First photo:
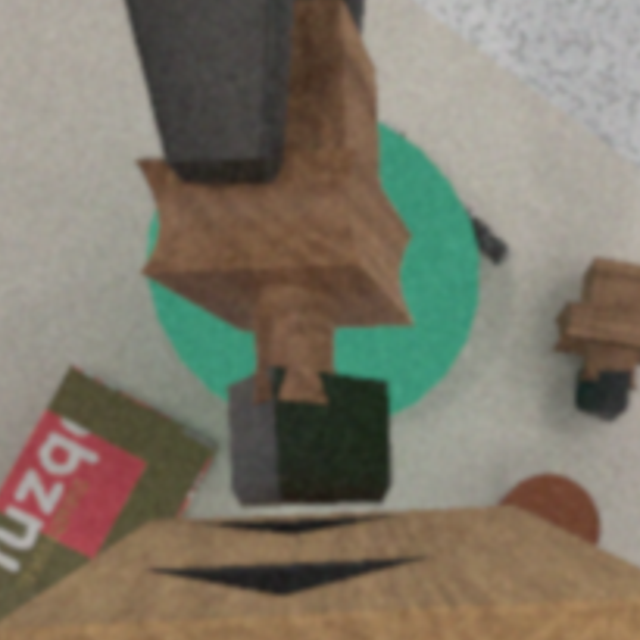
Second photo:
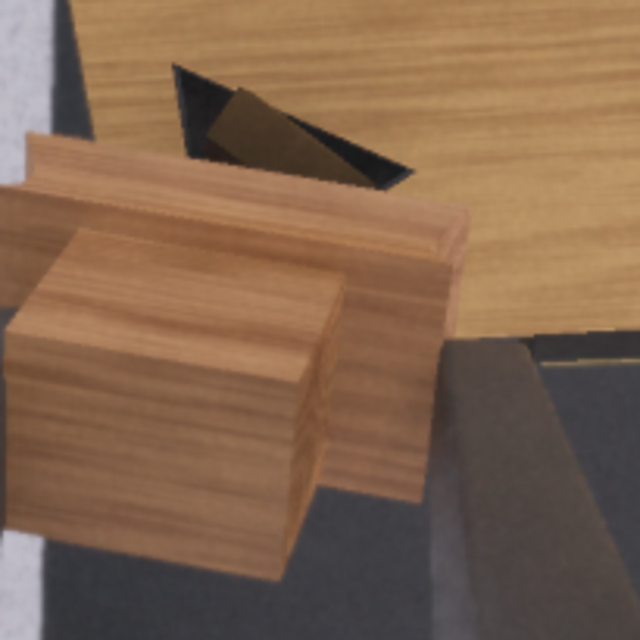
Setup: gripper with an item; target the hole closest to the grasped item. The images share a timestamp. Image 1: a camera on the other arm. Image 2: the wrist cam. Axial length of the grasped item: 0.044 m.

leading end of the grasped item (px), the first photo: [301, 504]
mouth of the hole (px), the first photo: [296, 524]
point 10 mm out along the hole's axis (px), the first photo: [290, 423]
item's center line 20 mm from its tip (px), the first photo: [293, 297]
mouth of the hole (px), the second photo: [266, 181]
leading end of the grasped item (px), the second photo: [294, 181]
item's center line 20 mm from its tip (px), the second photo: [236, 288]
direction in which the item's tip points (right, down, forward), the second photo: [0.14, -0.44, 0.89]
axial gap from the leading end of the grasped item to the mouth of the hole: 0.21 cm
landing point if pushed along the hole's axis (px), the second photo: [297, 171]
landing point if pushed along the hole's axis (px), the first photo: [303, 526]
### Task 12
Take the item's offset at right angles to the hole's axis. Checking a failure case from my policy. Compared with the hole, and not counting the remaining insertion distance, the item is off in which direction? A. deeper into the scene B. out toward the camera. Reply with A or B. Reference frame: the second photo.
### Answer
B
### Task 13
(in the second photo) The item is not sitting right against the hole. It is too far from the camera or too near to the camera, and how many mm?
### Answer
Too near to the camera, by 1.7 mm.
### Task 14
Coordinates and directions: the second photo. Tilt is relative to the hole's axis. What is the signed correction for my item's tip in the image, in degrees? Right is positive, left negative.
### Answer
-6°
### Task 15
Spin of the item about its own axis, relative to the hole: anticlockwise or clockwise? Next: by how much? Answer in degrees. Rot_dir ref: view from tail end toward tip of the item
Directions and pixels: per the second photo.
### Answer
12 deg clockwise
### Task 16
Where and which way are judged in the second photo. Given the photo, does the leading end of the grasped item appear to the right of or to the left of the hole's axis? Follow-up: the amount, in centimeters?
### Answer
0.22 cm right
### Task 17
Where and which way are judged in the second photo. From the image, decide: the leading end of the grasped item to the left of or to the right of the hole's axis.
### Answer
right
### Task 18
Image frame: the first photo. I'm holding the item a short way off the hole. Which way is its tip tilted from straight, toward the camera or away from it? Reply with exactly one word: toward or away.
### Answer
toward
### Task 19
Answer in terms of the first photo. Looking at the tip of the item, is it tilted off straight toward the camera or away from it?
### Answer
Toward
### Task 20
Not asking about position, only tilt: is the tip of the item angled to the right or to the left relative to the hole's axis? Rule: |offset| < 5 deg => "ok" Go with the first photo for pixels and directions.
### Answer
ok
